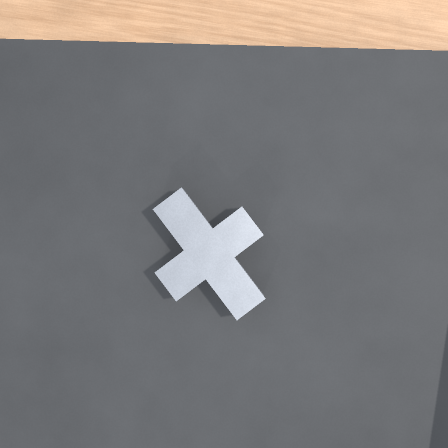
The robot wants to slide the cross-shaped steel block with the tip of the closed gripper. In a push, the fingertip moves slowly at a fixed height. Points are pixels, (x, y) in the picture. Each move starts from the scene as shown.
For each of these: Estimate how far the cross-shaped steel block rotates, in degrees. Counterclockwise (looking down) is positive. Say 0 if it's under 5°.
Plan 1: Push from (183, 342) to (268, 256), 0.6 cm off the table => 52
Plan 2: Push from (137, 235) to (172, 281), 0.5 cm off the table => 25
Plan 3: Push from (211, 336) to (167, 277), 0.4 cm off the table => -25
